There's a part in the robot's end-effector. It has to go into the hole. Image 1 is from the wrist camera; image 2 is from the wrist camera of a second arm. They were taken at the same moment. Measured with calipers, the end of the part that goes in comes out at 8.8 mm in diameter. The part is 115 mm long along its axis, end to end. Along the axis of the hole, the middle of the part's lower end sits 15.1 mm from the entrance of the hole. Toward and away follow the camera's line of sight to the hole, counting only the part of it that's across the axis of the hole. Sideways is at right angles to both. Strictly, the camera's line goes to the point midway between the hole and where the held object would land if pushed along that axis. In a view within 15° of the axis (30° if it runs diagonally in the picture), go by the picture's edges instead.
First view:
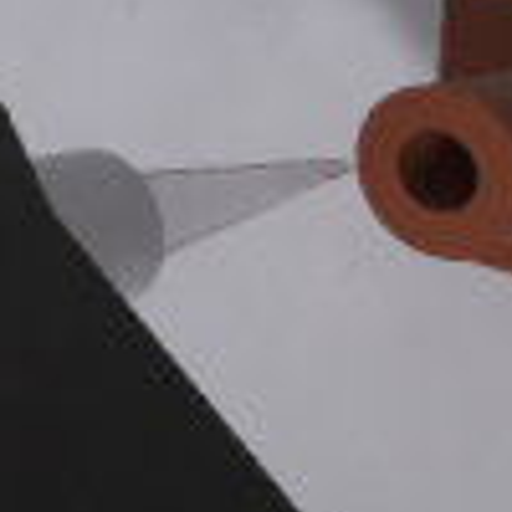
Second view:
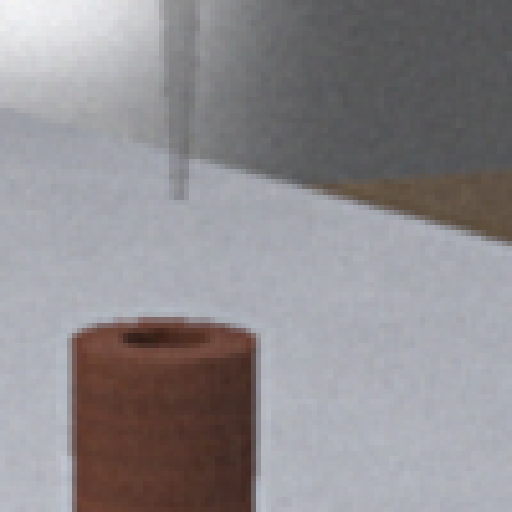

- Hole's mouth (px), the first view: [437, 170]
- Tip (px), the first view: [345, 165]
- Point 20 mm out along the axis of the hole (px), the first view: [376, 188]
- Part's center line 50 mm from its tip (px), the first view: [125, 220]
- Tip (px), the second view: [179, 195]
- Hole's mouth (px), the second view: [164, 338]
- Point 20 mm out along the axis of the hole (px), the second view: [165, 158]
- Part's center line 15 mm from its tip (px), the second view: [179, 60]
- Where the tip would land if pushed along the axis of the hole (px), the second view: [177, 327]
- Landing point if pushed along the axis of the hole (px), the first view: [391, 154]
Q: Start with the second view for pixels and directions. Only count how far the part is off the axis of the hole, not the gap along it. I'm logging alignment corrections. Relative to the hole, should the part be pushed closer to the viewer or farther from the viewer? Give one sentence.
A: It should be pushed closer to the viewer.
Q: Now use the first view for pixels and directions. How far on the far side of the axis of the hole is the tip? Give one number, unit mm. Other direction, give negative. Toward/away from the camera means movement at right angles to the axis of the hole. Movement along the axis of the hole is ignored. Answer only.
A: 4.8
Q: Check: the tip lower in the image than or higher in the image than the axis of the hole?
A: Higher
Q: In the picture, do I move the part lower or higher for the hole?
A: Move it lower in the picture.
